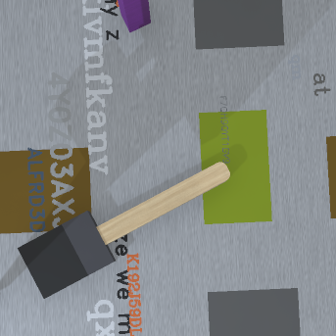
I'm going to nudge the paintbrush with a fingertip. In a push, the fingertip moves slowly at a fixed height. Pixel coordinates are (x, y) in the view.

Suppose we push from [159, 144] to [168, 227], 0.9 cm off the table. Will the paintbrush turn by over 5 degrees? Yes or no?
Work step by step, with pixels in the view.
In the view, it goes mostly down.
The center of mass is at [106, 233].
The push's line passes right of the center of mass.
Pushing down, right of the center of mass, turns it clockwise.
Answer: Yes
